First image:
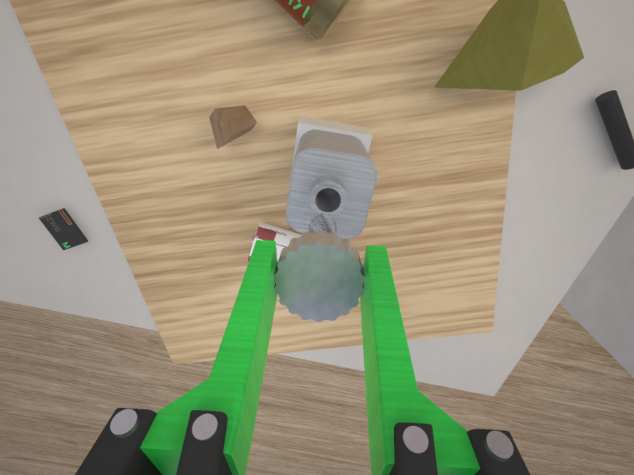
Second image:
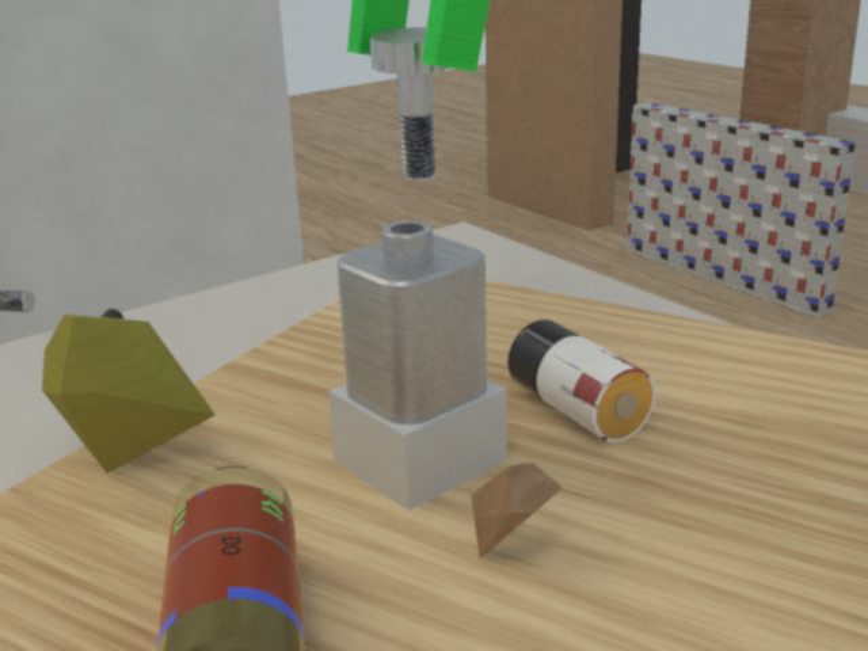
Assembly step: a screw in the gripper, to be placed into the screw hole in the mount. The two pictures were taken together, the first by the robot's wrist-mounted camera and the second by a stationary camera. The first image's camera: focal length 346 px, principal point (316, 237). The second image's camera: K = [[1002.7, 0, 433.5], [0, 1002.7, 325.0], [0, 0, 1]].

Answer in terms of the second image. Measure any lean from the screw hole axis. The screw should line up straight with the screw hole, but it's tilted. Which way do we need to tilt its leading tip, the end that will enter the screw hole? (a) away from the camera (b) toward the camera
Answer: b
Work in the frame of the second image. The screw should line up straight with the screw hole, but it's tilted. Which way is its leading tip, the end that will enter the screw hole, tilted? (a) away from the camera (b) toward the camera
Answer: a
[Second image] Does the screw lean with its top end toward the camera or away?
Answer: toward
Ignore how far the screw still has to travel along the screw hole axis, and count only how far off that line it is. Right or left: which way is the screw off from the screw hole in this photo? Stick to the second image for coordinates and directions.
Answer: It's off to the right.
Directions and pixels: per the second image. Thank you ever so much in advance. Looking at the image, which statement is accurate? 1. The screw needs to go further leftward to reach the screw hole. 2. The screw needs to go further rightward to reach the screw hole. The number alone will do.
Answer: 1
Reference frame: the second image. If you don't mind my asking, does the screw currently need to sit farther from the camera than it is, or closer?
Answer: closer
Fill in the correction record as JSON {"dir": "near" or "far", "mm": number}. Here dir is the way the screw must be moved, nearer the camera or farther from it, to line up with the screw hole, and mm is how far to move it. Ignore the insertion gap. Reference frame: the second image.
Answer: {"dir": "near", "mm": 1.9}
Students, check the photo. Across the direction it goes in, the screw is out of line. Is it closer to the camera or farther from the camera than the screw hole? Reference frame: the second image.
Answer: Farther
